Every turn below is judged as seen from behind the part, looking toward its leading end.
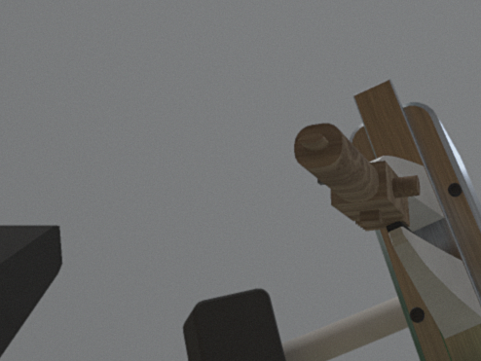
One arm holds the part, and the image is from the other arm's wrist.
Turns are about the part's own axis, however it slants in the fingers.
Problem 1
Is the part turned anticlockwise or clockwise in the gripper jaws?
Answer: anticlockwise
